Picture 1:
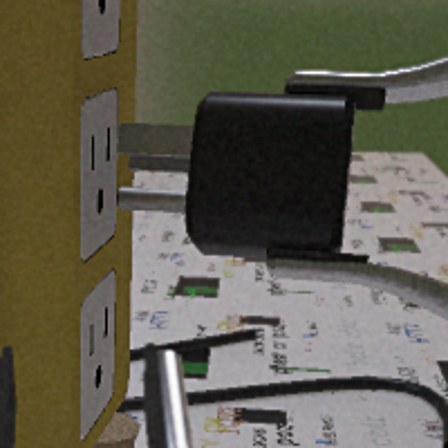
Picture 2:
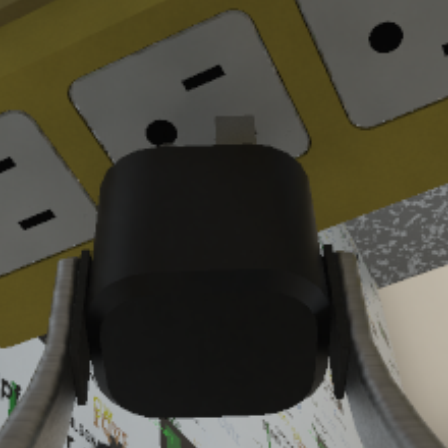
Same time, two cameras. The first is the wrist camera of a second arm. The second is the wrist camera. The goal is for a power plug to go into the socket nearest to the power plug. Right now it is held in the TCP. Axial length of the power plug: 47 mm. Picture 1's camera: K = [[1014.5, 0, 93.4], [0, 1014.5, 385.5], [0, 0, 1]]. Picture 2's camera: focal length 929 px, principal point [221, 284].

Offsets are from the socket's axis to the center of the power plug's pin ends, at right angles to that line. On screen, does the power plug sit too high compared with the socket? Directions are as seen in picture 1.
Yes

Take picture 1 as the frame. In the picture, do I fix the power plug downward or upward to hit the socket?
Fix it downward in the picture.

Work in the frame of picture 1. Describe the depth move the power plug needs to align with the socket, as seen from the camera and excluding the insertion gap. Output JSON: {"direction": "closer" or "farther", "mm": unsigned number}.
{"direction": "closer", "mm": 4.4}

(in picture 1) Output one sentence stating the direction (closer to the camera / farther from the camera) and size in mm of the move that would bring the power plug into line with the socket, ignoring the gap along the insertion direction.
Move it 4.4 mm closer to the camera.

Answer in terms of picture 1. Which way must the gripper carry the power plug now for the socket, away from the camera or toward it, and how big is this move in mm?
Toward the camera, 4.4 mm.
